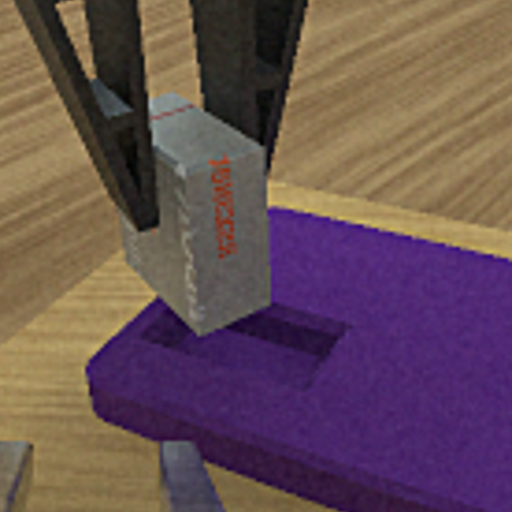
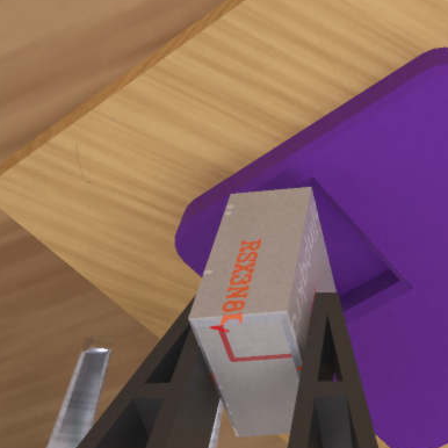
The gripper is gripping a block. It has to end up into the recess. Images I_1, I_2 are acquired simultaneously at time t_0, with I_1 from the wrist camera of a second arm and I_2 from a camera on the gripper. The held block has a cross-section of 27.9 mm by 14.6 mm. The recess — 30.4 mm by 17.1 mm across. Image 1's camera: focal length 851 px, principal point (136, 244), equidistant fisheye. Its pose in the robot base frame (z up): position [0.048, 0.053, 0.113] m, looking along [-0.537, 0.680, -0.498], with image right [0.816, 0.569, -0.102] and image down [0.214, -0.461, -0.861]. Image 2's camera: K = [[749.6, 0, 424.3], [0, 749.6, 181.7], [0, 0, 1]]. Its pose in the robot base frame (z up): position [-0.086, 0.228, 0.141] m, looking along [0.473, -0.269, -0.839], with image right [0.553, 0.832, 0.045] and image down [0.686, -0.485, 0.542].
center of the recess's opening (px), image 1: (245, 331)
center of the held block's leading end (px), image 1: (195, 285)
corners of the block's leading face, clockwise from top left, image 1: (132, 265), (188, 242), (263, 307), (202, 335)
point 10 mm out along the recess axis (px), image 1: (244, 285)
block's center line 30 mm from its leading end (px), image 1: (180, 138)
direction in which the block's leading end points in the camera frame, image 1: [0.12, 0.83, 0.55]
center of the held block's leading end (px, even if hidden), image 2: (288, 246)
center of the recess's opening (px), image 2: (323, 259)
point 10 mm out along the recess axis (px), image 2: (320, 292)
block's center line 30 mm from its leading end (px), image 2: (261, 371)
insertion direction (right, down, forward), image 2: [-0.04, -0.54, 0.84]
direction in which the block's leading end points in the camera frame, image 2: [-0.01, -0.58, 0.81]
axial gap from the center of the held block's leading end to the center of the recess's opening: 7 mm
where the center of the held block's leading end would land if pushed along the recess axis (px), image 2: (291, 225)
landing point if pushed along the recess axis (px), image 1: (197, 316)

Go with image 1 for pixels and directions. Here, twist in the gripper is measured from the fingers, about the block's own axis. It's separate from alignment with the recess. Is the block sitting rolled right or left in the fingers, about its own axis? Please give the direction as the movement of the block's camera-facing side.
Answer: right

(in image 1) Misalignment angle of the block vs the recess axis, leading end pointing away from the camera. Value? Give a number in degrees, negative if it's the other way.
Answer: 3.4

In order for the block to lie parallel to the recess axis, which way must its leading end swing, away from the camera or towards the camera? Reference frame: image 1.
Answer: towards

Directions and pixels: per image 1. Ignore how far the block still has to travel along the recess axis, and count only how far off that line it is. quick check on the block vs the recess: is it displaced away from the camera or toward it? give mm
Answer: away from the camera, 6 mm

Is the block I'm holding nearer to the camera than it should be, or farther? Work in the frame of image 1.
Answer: It's farther than it should be.

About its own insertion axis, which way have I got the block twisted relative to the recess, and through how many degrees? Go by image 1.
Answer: Clockwise, through 27.6 degrees.

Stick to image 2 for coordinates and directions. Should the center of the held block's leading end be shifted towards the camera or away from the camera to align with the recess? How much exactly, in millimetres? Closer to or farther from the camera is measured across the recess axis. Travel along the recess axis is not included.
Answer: away, 8 mm

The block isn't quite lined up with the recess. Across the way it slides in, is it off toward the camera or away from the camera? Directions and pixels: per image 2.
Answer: toward
